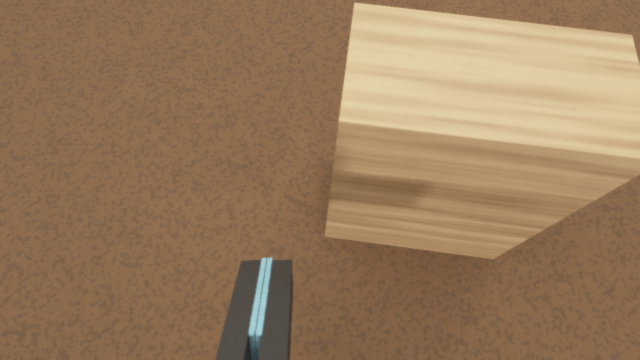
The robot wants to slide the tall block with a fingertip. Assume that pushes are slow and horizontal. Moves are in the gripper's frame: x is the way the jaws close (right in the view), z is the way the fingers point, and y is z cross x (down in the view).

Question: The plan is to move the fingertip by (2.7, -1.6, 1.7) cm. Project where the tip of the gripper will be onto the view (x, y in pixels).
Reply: (369, 187)

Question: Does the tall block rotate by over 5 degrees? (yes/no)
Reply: yes
